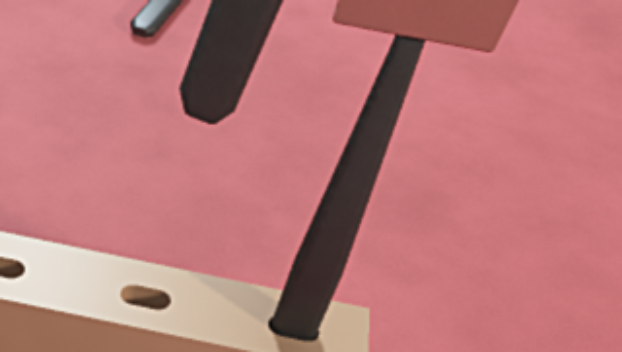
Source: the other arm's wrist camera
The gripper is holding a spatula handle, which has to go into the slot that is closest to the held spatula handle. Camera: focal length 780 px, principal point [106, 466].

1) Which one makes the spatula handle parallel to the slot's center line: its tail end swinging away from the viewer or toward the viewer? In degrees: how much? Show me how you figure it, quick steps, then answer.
If it were straight, the spatula handle would be seen about 58° from end-on
It's seen about 64° from end-on
Its tail end leans 64 - 58 = 6° away from the viewer, so its lower end points toward the viewer
Answer: Toward, 6°
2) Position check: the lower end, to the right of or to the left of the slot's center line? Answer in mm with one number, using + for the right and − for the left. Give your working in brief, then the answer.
Lower end at [200, 116], slot at [145, 297]
Gap along the axis ≈ 55.8 mm
Pushed straight in, it lands at [163, 305]
Its miss has a component of 19.2 px to the right
Scale that way ≈ 3.67 px/mm
Offset = 19.2 / 3.67 = 5.2 mm
Answer: 5.2
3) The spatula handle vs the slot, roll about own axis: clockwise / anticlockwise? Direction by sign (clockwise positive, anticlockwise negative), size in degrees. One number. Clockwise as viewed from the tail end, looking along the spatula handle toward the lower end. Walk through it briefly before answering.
Across its lower end, its midline runs from [183, 109] to [216, 122]
Matched to the slot, that would run from [183, 109] to [216, 122]
So it's rolled about 0°
Answer: 0
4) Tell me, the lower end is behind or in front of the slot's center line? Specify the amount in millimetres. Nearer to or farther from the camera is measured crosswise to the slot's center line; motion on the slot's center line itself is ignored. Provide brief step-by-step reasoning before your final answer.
Lower end at [200, 116], slot at [145, 297]
Gap along the axis ≈ 55.8 mm
Pushed straight in, it lands at [163, 305]
Its miss has a component of 4.8 px toward the viewer
Scale that way ≈ 2.62 px/mm
Offset = 4.8 / 2.62 = 1.8 mm
Answer: In front, 1.8 mm
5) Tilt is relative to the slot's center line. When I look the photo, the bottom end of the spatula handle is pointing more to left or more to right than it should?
left
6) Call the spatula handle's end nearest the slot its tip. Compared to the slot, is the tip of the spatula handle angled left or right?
Left.
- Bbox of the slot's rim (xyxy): [120, 284, 170, 309]
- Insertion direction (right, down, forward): [-0.08, 0.55, 0.83]
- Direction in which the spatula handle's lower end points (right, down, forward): [-0.28, 0.57, 0.77]
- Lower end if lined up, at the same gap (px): [177, 107]
